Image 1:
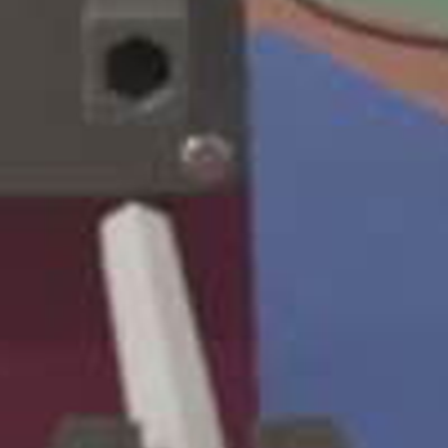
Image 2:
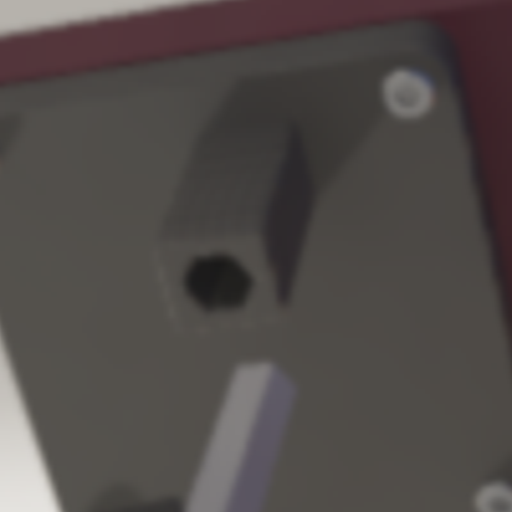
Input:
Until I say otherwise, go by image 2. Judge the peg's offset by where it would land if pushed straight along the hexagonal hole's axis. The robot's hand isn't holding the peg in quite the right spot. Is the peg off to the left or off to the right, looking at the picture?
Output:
It's off to the right.

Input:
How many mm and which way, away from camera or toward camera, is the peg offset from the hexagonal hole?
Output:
3.8 mm toward the camera.

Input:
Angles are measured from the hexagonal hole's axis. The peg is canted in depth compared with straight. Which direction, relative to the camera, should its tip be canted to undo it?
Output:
Toward the camera

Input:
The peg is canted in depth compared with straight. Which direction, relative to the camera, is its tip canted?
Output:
Away from the camera

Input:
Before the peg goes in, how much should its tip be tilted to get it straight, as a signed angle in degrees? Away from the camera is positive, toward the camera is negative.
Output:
-6°
